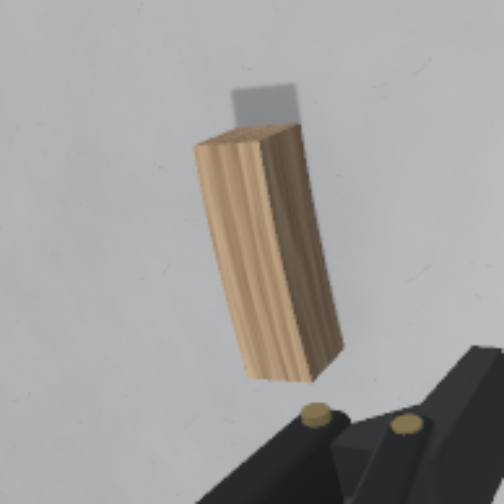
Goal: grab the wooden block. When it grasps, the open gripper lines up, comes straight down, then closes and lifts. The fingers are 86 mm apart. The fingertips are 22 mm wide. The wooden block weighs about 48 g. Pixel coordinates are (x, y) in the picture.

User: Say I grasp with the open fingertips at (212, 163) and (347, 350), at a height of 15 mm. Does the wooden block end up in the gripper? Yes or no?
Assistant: No
